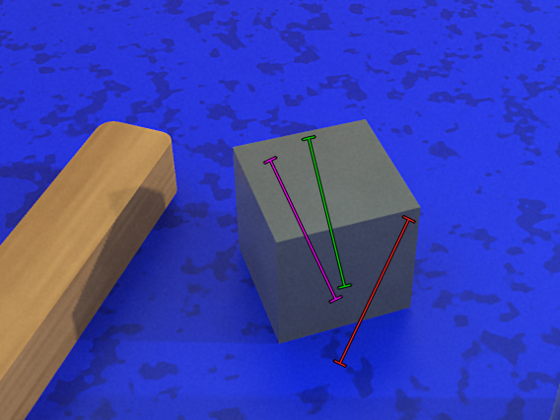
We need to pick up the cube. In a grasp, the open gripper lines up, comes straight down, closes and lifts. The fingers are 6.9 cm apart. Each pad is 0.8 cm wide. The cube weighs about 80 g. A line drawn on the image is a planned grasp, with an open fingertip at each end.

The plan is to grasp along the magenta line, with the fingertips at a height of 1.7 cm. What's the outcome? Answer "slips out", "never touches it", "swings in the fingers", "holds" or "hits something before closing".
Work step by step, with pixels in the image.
Open fingertips: (270, 160) and (335, 299)
Way in: clear.
The fingers overlap it by 2.8 cm from their tips.
Width at the pads: 4.4 cm
Once gripped, the pads press on it head-on.
Weight: about 80 g
Center of mass: (323, 228), 0.5 cm horizontally from the middle of where it's gripped
The pads can hold that.
Answer: holds
